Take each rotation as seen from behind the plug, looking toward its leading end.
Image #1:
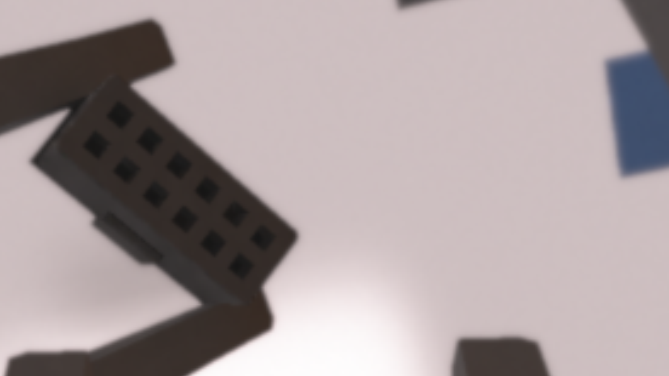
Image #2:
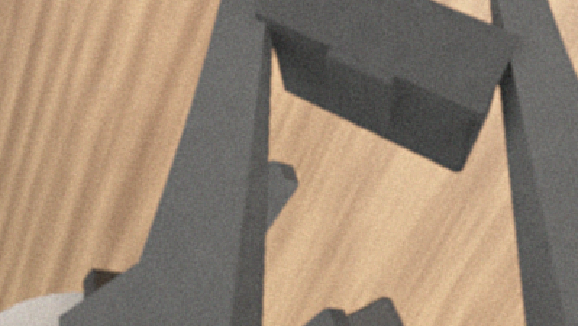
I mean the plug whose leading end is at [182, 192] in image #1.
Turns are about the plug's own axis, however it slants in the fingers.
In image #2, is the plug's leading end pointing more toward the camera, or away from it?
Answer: Away
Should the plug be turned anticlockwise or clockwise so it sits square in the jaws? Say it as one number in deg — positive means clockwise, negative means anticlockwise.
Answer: -29
